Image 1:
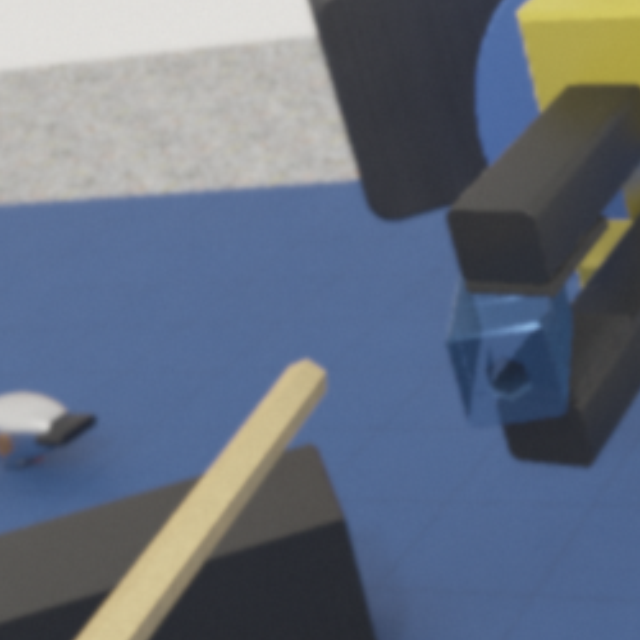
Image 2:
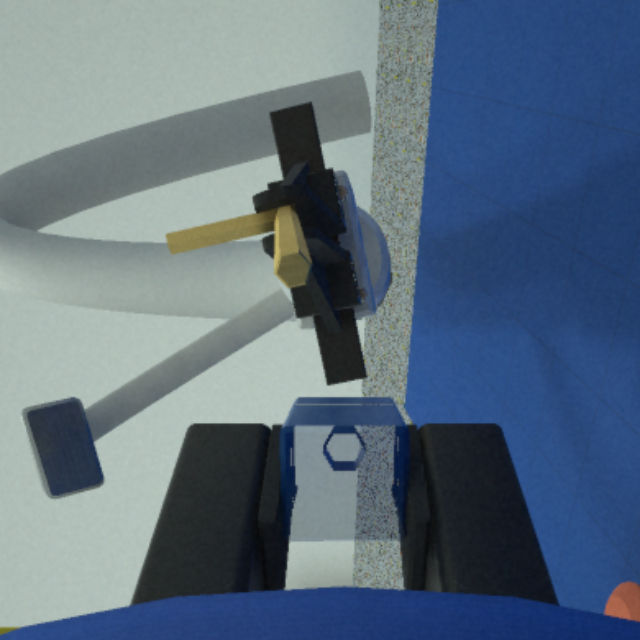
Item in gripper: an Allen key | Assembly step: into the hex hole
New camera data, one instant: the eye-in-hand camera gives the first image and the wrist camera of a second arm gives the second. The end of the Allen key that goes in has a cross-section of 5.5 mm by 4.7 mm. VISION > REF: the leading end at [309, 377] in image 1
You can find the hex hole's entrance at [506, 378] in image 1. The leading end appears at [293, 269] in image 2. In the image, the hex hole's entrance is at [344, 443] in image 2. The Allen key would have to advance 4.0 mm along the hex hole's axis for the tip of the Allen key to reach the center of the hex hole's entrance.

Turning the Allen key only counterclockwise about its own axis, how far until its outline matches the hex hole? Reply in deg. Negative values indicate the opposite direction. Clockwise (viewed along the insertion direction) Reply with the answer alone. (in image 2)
12
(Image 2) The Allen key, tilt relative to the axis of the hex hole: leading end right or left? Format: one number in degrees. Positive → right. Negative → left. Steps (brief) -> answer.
Leading end at [293, 269]
50 mm back along its center line: [288, 231]
If it were straight, that would be at [309, 279]
The difference has a component of 20.6 px left
At about 4.93 px/mm, that's 20.6 / 4.93 = 4.2 mm
Its back end leans asin(4.2 / 50) = 5° that way, so its leading end points right
Answer: 5
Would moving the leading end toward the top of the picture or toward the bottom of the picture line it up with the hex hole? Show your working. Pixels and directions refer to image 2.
Leading end at [293, 269], hex hole at [344, 443]
Gap along the axis ≈ 4.0 mm
Pushed straight in, it lands at [291, 268]
Its miss has a component of 174.5 px toward the top of the picture
Scale that way ≈ 7.42 px/mm
Offset = 174.5 / 7.42 = 23.5 mm
Answer: Down
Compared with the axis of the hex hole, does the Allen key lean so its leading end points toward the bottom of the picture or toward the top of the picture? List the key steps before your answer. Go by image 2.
Leading end at [293, 269]
50 mm back along its center line: [288, 231]
If it were straight, that would be at [309, 279]
The difference has a component of 47.4 px toward the top of the picture
At about 5.19 px/mm, that's 47.4 / 5.19 = 9.1 mm
Its back end leans asin(9.1 / 50) = 10° that way, so its leading end points toward the bottom of the picture
Answer: Down
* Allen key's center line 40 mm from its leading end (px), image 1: [167, 567]
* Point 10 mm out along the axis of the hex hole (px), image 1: [501, 423]
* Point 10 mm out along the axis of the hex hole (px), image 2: [344, 430]
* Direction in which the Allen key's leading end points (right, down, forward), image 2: [0.09, 0.43, -0.90]
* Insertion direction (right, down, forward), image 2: [0.00, 0.26, -0.97]
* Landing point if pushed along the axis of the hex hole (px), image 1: [314, 360]
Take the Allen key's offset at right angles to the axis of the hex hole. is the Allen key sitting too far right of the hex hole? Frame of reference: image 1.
no
